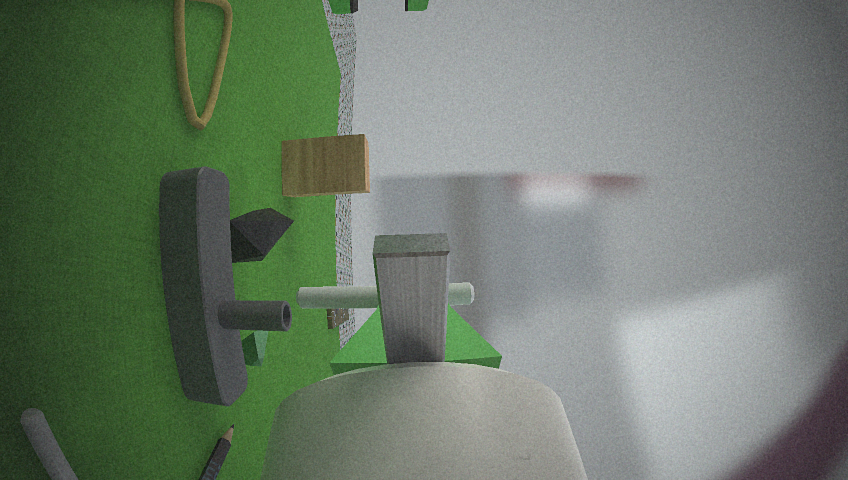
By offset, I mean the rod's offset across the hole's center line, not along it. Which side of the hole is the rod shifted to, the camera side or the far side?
The camera side, 7.1 mm.

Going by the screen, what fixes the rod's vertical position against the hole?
Bring it lower

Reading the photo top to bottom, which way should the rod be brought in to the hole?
Toward the bottom
